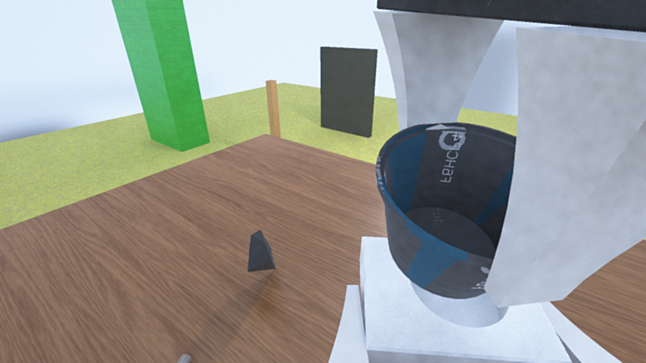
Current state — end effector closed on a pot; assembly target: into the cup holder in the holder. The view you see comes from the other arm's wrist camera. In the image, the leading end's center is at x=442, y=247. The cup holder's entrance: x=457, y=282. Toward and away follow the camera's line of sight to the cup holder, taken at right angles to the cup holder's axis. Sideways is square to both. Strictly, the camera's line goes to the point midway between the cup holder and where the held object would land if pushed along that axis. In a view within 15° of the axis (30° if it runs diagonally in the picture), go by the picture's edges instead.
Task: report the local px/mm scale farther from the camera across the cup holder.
1.9

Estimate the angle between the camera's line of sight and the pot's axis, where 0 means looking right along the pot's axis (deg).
40°

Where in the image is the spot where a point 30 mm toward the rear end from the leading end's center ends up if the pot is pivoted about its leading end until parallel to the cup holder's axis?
x=466, y=172

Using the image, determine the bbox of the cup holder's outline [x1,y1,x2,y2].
[409, 247, 509, 327]

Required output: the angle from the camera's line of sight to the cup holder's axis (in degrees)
42°

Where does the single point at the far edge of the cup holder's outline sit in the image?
x=467, y=252

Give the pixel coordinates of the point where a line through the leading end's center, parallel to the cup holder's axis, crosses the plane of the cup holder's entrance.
x=425, y=297

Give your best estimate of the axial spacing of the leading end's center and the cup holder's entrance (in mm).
28.4 mm

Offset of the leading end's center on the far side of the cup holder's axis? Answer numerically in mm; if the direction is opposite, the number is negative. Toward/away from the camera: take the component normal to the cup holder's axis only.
-13.8

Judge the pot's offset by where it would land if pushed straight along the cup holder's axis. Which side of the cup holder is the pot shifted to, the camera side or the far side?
The camera side, 13.8 mm.

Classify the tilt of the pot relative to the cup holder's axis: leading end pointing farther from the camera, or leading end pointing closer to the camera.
Farther

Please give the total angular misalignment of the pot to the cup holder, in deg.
9°
